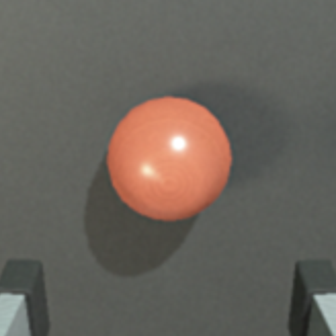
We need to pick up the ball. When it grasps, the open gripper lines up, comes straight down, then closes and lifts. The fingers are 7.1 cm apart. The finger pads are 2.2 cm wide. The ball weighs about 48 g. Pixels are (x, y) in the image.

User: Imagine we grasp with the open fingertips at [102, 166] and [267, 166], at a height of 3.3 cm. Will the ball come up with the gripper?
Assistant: Yes
